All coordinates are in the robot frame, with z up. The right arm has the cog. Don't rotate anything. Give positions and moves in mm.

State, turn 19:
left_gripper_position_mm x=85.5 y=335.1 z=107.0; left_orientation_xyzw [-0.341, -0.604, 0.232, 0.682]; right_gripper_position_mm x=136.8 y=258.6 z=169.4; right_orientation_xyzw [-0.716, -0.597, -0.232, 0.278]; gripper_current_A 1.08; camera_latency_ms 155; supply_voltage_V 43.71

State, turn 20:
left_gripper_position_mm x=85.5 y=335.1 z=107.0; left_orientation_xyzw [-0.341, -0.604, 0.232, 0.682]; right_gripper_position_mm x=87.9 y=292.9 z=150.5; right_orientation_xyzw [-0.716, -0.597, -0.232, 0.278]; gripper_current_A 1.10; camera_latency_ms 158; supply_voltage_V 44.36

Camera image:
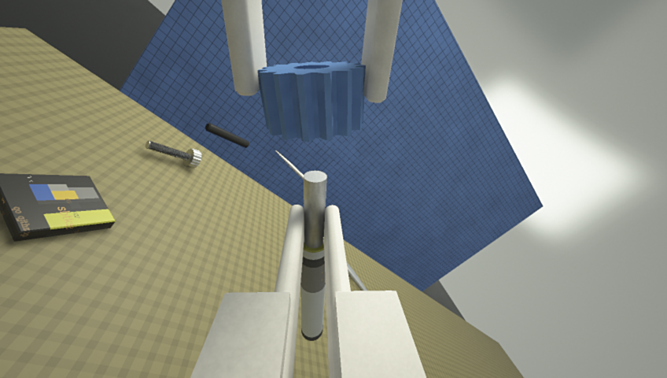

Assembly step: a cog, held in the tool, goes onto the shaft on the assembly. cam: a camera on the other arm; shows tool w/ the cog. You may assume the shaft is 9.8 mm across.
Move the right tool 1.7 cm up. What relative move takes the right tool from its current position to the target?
x=0.0 y=0.0 z=17.0
